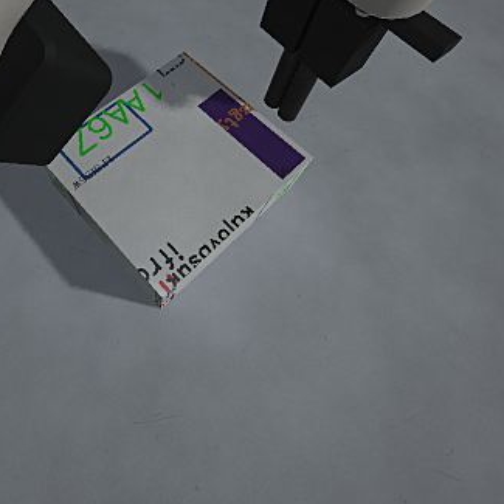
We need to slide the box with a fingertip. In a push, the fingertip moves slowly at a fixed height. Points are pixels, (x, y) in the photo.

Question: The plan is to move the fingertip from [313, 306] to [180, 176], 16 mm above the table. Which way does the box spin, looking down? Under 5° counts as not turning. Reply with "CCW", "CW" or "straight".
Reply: straight
